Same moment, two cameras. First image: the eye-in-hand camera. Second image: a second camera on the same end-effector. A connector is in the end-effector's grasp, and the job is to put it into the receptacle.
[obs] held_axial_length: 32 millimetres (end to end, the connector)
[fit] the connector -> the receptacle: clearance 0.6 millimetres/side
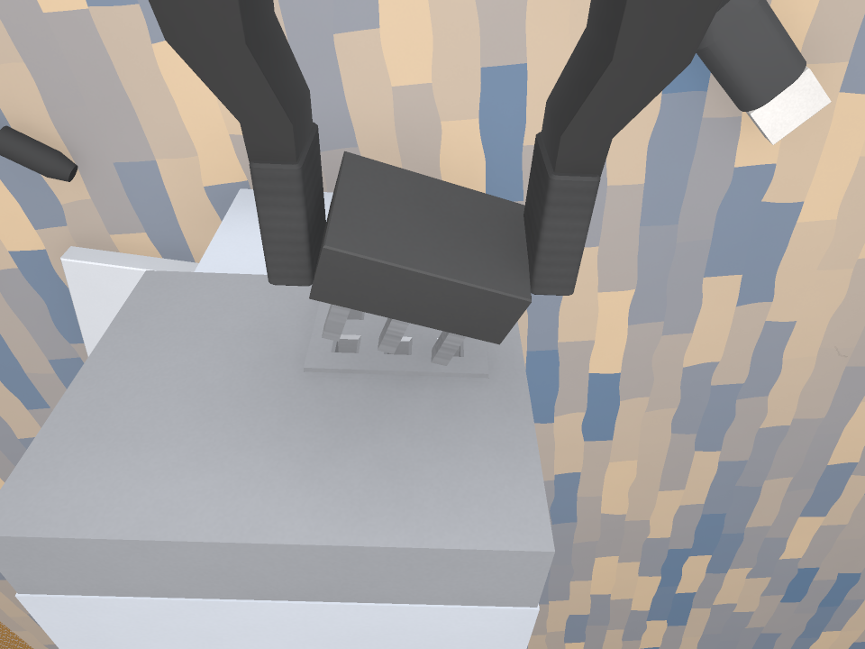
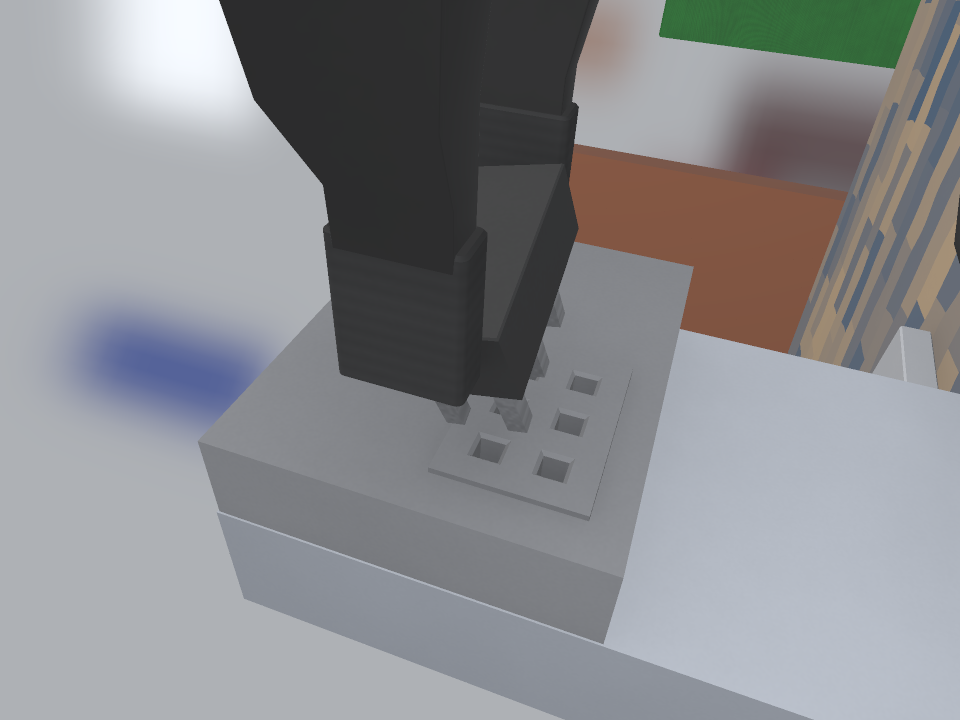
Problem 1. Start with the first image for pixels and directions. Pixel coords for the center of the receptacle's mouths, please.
[399, 328]
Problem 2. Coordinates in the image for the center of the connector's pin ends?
[389, 323]
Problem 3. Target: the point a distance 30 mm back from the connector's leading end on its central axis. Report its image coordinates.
[432, 230]
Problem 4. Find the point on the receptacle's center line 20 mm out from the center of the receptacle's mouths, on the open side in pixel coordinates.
[400, 258]
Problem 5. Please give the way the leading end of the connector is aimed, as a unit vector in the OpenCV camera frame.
[-0.32, 0.56, 0.76]
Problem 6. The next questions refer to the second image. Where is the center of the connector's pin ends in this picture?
[507, 366]
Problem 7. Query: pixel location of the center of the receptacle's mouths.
[539, 413]
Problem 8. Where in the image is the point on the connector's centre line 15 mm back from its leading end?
[486, 313]
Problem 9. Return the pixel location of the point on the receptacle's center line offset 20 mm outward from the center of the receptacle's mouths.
[550, 330]
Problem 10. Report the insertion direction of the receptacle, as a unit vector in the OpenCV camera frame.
[-0.04, 0.77, 0.64]
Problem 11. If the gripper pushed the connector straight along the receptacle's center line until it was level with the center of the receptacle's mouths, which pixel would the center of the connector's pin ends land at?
[505, 396]
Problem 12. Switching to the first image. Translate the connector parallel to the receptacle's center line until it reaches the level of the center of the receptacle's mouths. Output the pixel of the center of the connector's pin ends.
[389, 349]
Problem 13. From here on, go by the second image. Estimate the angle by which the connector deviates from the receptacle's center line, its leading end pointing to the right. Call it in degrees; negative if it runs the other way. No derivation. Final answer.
17
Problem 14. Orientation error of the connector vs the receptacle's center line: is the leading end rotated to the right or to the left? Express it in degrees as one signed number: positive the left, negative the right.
-17
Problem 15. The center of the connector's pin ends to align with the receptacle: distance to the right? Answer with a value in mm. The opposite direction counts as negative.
6.9
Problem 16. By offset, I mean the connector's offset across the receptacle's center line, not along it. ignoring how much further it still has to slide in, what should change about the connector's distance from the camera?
make it closer
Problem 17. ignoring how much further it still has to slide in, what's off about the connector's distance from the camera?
it's too far
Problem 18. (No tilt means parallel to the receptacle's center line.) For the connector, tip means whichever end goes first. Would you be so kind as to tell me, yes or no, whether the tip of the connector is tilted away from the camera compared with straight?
Yes
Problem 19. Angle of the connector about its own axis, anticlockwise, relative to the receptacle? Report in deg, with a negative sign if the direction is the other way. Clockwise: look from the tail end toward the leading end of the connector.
0
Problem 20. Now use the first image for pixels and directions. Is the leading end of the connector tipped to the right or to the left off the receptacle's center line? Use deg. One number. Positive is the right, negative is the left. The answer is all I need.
-16
